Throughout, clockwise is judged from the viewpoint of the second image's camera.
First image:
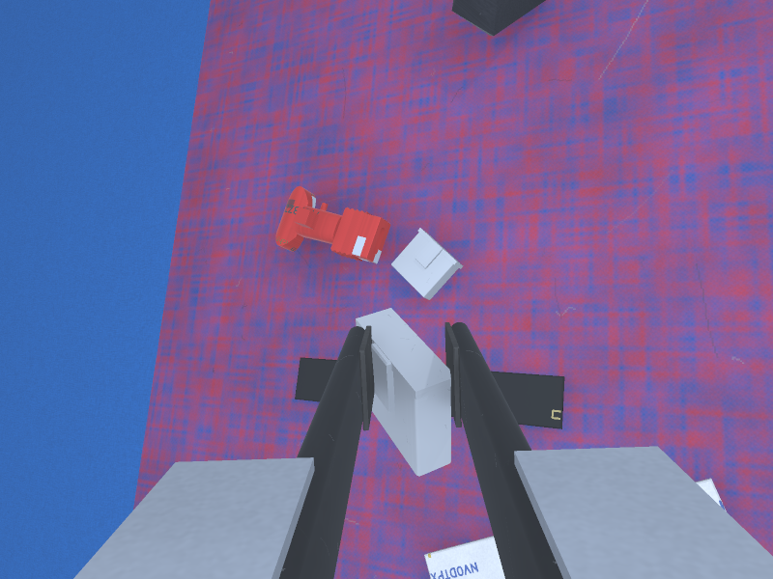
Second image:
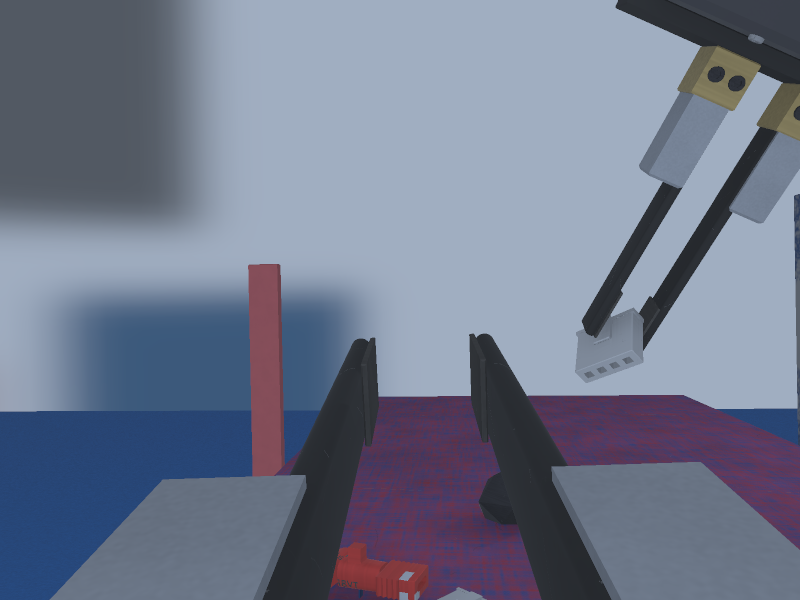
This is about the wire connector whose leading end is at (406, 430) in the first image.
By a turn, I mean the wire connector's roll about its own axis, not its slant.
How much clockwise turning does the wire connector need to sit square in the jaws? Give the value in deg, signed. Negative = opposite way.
-26

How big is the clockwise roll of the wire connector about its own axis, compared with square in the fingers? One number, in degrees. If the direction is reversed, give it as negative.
26
